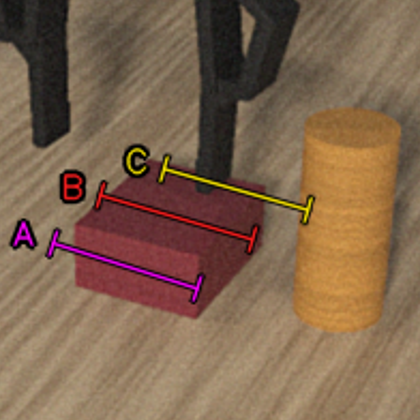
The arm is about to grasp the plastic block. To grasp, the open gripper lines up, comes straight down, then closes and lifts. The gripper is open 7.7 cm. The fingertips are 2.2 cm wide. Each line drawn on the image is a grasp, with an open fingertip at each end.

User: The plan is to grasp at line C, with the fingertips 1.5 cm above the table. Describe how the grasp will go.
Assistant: The fingers miss it, and close on air.
